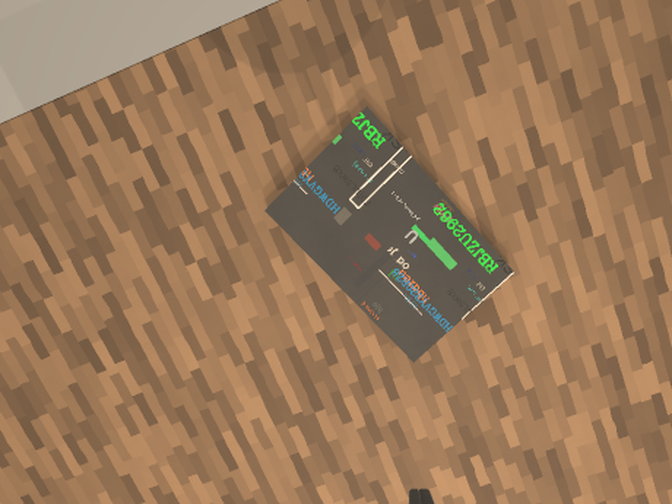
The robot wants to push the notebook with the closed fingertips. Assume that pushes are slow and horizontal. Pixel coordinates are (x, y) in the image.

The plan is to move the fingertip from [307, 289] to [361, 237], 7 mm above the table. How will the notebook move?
It slides, and turns clockwise by about 15° (seen from above).
